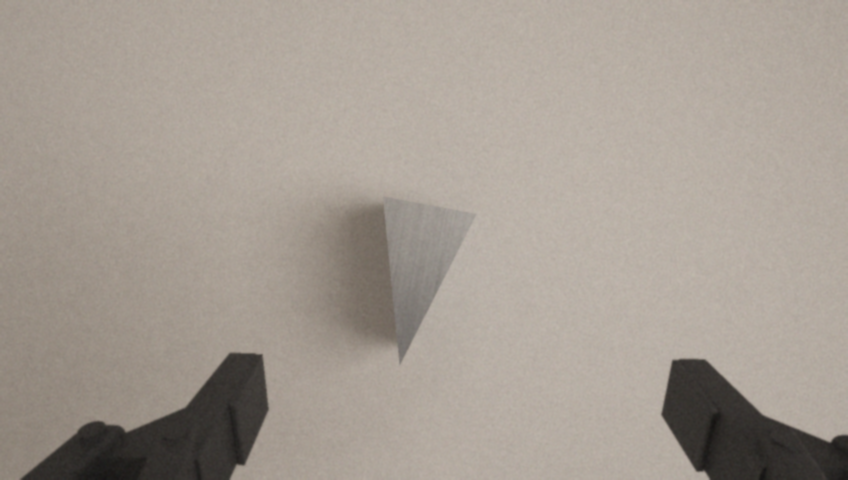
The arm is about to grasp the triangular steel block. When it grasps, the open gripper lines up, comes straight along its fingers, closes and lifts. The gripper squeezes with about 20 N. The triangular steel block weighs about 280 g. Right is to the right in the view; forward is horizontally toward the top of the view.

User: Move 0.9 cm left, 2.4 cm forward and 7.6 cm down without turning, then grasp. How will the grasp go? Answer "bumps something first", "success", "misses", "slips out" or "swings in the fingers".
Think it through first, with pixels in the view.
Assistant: Open fingertips: [303, 263] and [554, 266]
Their height above the table: 2.2 cm
Way in: clear.
The fingers overlap it by 1.7 cm from their tips.
Width at the pads: 2.5 cm
Once gripped, the pads press on it about 15° from head-on.
Weight: about 280 g
Center of mass: [420, 256]
The pads can hold that.
Answer: success

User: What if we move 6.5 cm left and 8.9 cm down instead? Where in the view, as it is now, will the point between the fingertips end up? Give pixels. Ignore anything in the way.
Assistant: [290, 323]

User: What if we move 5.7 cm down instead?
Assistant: [453, 338]

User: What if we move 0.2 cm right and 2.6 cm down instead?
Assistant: [465, 359]

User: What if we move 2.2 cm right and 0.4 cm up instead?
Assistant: [560, 388]
